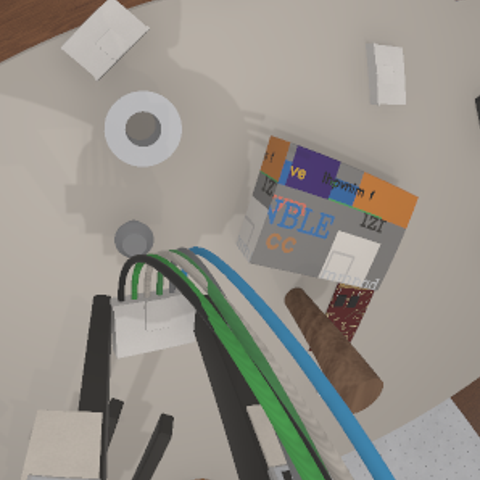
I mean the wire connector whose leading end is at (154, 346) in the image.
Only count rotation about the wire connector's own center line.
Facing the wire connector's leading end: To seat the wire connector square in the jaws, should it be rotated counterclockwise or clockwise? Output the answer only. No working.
Counterclockwise
